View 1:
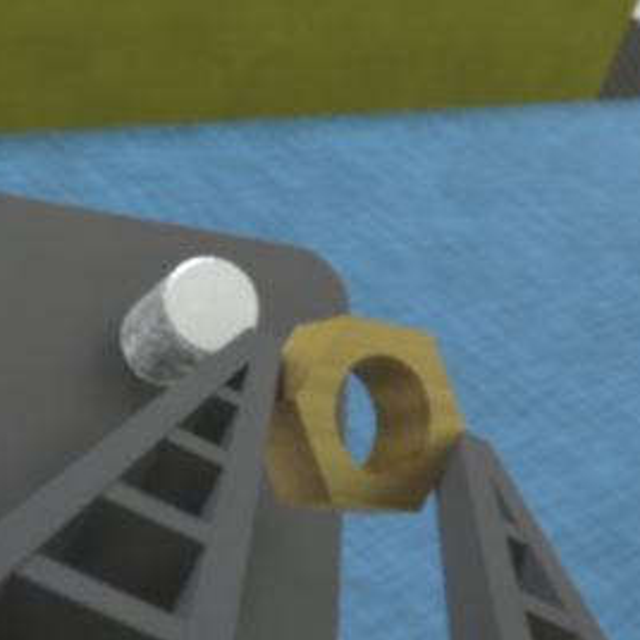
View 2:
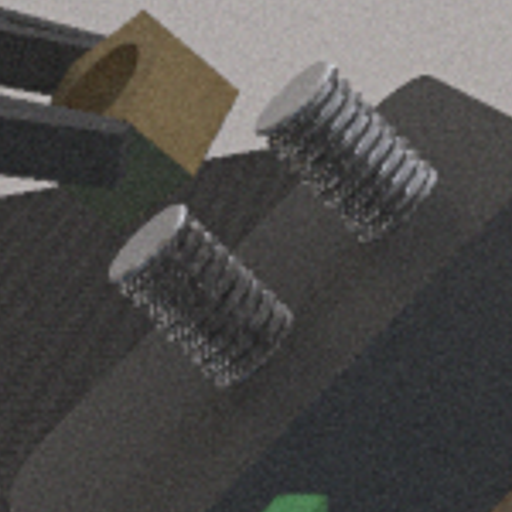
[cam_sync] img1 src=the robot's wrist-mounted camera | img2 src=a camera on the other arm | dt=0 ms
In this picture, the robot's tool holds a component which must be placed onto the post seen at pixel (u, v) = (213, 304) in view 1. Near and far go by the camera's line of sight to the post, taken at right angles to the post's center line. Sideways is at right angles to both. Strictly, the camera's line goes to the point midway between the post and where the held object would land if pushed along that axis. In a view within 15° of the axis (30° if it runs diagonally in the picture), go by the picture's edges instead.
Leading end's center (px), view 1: (329, 421)
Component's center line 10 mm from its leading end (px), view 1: (382, 414)
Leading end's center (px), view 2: (166, 147)
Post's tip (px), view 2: (290, 95)
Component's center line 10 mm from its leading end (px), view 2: (98, 91)
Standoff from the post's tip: 8.3 mm
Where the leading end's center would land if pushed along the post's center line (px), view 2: (220, 201)
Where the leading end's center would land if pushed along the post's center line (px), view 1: (300, 434)

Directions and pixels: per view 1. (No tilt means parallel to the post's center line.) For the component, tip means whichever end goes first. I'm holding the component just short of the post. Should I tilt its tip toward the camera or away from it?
Away from the camera.

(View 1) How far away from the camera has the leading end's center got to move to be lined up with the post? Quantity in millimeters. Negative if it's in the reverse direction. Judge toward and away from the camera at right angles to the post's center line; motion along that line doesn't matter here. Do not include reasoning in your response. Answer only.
-1.4

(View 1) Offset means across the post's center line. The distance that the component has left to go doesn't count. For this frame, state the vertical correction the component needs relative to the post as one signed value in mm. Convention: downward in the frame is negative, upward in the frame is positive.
+18.0 mm

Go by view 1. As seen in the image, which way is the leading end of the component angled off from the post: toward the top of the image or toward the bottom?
top

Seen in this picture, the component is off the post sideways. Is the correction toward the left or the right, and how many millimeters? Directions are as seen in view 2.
Toward the right, 13.5 mm

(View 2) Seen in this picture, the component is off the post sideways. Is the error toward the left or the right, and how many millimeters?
Toward the left, 13.5 mm
